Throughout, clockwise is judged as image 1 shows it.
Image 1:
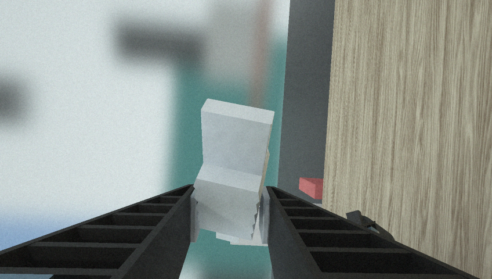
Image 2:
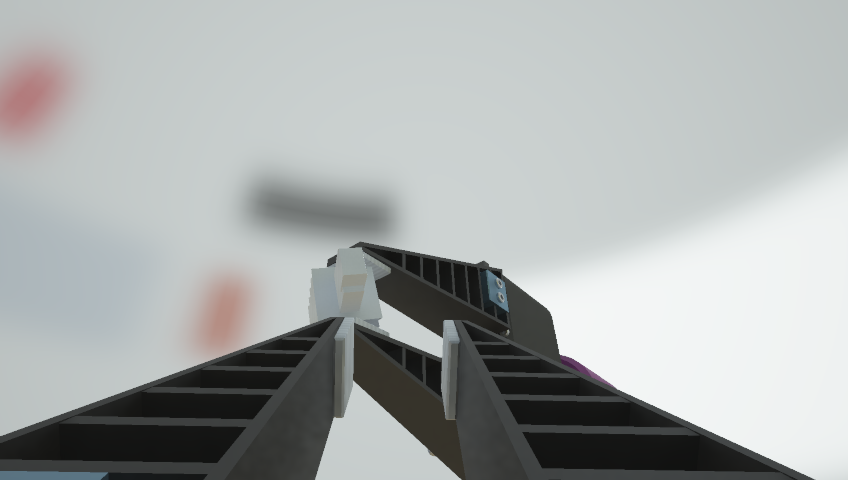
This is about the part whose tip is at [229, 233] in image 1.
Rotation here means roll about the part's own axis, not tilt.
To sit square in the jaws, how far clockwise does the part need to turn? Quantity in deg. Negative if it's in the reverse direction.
-12

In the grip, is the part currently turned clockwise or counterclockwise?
clockwise
